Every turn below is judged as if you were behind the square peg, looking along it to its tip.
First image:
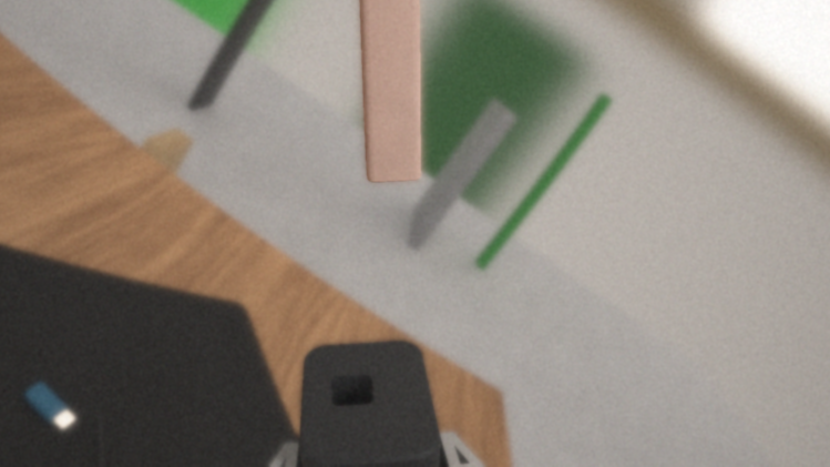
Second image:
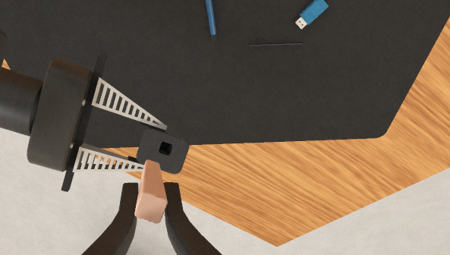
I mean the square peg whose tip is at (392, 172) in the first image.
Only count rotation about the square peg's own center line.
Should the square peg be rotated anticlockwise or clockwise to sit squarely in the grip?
anticlockwise
